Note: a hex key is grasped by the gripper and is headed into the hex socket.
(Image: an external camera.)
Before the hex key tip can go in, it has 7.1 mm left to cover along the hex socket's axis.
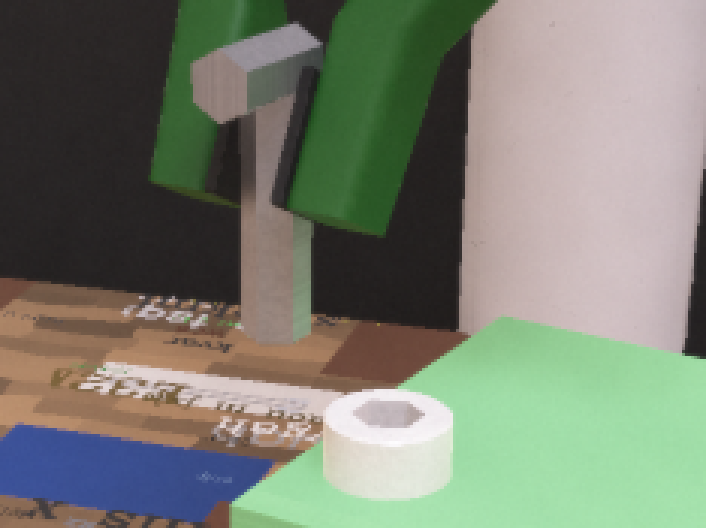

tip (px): [276, 335]
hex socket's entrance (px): [388, 414]
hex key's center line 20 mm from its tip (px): [276, 177]
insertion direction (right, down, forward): [-0.02, 0.90, 0.44]
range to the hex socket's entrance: 22.2 cm
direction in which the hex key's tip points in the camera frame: [-0.02, 0.90, 0.44]
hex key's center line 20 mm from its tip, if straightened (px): [276, 177]
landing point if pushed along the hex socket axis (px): [276, 389]
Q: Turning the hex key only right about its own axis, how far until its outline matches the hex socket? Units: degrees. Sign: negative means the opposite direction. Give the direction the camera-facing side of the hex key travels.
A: 0
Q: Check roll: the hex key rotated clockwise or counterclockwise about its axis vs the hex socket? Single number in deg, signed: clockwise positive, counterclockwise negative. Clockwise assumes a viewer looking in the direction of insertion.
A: 0
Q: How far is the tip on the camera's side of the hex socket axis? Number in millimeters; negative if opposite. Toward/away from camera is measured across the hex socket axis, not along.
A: -7.0
